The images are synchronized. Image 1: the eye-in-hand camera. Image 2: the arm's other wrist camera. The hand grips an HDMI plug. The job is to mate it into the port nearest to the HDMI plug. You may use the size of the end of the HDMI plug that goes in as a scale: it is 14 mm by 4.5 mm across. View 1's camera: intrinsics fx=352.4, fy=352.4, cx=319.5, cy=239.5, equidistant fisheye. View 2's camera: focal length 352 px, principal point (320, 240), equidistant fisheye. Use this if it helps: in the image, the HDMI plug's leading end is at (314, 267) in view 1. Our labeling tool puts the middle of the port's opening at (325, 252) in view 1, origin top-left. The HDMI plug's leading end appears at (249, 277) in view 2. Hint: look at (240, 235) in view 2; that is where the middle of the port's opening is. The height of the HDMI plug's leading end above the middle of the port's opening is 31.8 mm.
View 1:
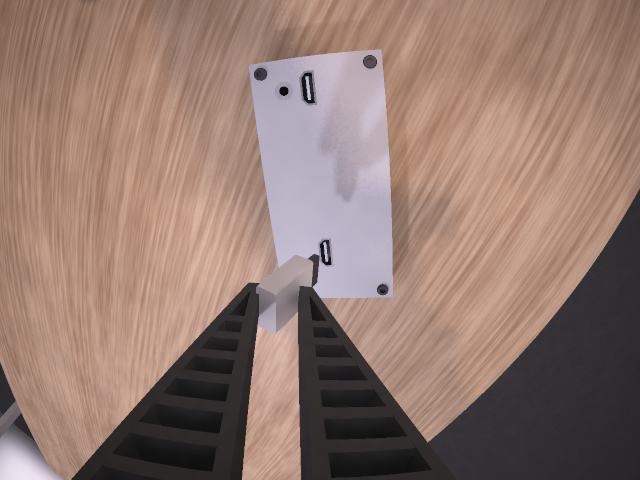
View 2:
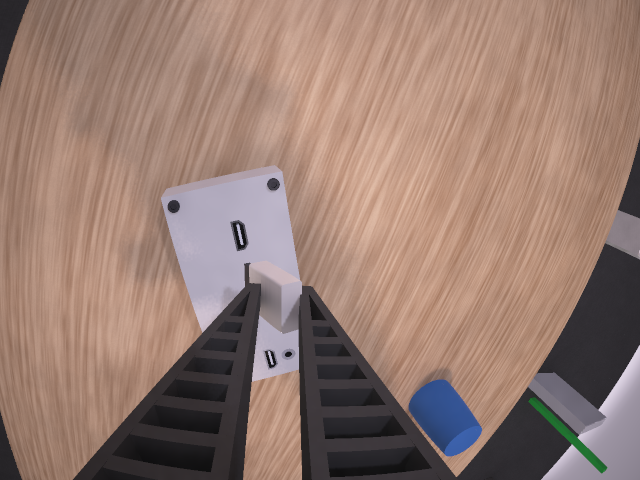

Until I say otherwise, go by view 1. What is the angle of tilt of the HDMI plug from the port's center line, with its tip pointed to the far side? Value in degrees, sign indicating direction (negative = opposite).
-9
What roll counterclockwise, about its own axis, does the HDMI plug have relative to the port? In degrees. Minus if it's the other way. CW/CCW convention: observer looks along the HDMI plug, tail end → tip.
-12
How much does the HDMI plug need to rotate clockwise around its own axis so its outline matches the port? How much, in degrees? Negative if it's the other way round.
-12
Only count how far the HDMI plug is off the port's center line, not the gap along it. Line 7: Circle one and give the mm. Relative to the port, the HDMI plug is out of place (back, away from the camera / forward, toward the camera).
Forward, toward the camera, 8.2 mm
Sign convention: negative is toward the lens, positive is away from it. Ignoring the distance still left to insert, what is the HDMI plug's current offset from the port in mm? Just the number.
-8.2
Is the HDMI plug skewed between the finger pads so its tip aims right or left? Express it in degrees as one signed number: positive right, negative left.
33
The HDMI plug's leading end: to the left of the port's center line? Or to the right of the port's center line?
Left
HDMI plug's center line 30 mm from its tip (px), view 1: (273, 304)
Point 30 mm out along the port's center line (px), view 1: (316, 282)
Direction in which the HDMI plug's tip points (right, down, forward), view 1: [0.49, -0.40, 0.77]
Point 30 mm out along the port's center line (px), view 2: (245, 258)
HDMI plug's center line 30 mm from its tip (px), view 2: (284, 303)
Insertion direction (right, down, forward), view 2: [-0.29, -0.34, 0.90]
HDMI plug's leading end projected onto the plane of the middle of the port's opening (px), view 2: (242, 250)
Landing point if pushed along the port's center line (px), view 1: (324, 237)
